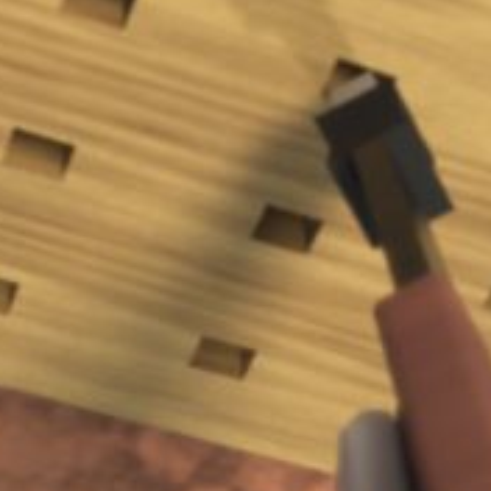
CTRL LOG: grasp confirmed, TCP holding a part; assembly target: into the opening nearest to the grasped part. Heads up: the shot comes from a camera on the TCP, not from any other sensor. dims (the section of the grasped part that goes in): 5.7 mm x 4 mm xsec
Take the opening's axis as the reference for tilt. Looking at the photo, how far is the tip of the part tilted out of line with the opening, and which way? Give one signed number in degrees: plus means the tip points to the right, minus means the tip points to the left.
-3°
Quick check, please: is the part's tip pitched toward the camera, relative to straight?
No
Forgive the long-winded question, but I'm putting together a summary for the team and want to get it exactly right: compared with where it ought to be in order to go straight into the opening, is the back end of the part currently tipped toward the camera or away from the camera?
Toward
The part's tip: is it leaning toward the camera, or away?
away
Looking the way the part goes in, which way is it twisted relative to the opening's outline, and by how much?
Clockwise, 41°
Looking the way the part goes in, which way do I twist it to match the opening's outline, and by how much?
Counterclockwise, 41°
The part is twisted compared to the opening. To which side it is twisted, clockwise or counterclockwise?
Clockwise
